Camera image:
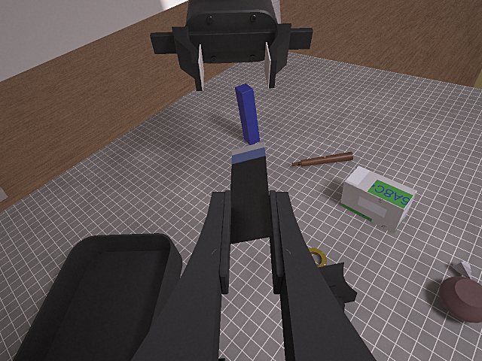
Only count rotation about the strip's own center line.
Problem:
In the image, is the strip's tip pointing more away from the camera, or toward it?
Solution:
away
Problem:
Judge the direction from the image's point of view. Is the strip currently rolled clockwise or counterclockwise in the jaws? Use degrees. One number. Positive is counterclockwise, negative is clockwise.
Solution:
18
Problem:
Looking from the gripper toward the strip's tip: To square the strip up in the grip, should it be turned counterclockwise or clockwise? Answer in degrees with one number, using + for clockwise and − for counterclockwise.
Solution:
18
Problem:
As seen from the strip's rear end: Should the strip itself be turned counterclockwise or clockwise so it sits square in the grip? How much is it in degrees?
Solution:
clockwise, 18°
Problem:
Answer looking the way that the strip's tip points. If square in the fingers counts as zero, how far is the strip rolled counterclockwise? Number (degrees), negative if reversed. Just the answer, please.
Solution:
18
